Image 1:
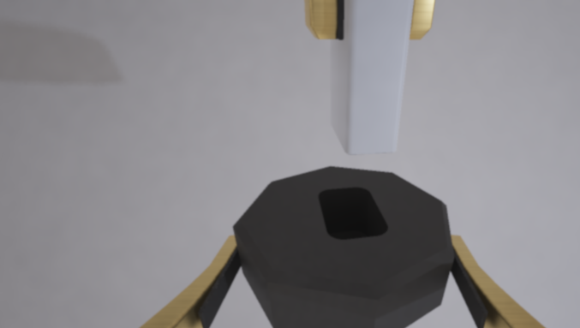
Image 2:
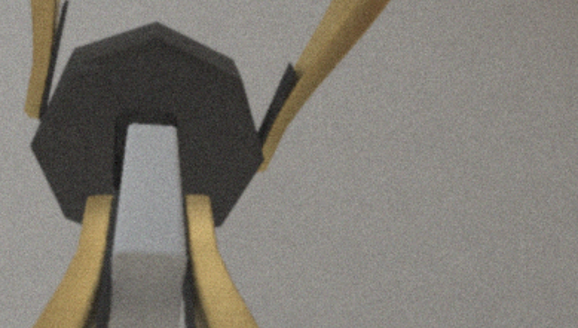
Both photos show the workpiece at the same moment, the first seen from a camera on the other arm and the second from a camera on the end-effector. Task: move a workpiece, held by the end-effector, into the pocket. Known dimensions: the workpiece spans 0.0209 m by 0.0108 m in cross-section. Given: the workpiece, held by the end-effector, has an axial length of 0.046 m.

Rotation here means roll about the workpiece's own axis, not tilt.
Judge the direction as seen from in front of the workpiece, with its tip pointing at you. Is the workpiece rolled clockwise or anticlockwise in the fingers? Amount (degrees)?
4 degrees anticlockwise
